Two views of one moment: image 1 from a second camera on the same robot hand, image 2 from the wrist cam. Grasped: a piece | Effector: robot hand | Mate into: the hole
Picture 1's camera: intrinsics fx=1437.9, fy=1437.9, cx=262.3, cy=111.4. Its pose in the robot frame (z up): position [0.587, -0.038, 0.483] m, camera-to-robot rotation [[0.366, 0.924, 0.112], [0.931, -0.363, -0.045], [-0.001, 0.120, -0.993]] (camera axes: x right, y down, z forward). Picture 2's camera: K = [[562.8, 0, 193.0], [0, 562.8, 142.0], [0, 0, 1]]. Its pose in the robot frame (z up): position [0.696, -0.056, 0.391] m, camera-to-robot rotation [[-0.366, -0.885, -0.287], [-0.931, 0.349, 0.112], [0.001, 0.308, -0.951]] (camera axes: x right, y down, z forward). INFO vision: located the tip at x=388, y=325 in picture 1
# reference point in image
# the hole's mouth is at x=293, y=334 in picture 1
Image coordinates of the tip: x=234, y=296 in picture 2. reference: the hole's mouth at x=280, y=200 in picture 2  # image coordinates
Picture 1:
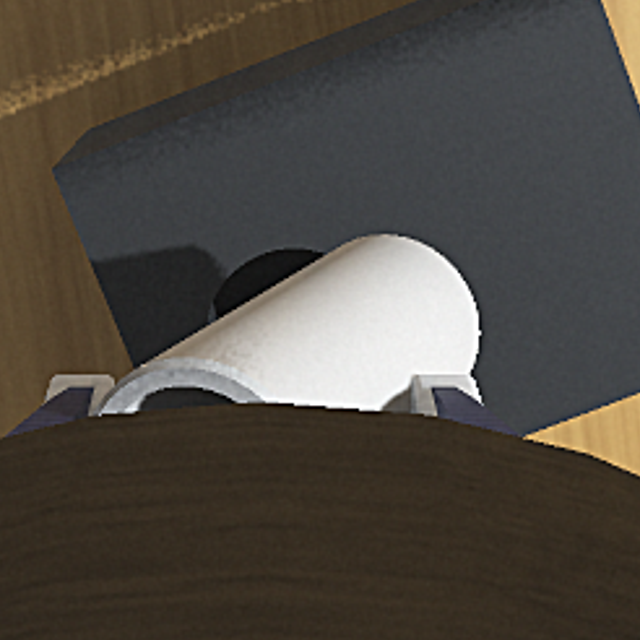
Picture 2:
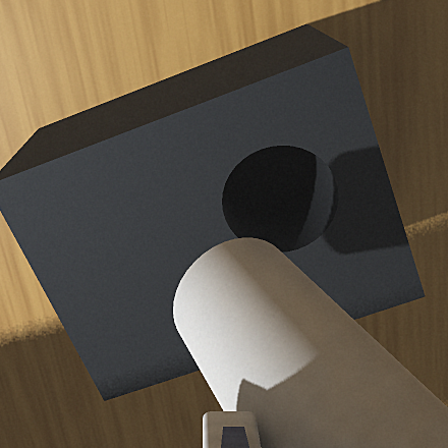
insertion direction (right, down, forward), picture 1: [0.00, -0.12, 0.99]
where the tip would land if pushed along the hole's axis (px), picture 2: x=226, y=233
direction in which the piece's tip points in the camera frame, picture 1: [0.36, -0.10, 0.93]
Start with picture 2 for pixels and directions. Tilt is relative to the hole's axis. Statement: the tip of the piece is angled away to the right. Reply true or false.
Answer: false
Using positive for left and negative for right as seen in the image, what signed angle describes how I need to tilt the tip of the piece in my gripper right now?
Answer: -20°
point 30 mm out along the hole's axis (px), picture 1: x=298, y=399
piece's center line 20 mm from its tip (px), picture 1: x=339, y=366
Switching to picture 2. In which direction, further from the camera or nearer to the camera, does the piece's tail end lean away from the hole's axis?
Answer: further
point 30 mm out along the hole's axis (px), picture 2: x=306, y=272
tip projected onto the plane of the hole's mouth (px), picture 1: x=374, y=280
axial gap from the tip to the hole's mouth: 24.8 mm
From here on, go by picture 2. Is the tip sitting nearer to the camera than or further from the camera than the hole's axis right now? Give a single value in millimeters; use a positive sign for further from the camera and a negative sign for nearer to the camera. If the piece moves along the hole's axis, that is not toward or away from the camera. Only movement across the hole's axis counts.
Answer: 5.1
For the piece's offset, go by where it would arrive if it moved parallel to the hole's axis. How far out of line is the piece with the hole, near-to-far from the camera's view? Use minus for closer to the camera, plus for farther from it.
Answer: +5.1 mm
